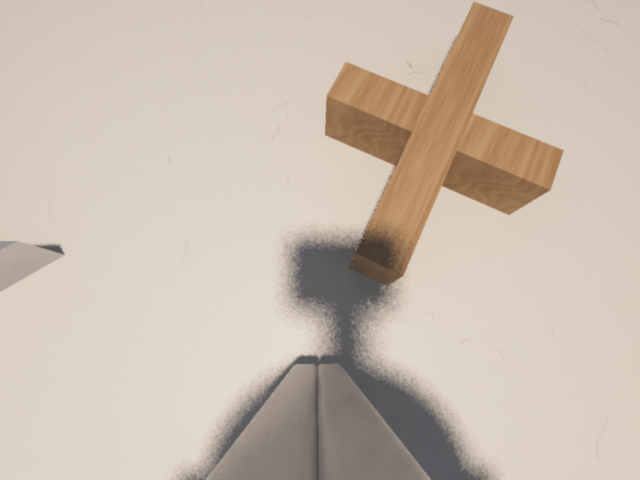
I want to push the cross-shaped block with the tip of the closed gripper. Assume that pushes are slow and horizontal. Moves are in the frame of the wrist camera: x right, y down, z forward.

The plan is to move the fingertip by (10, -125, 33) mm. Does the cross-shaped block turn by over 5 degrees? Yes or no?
Yes

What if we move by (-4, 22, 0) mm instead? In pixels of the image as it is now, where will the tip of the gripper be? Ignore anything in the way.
(305, 446)

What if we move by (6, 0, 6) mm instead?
(332, 379)
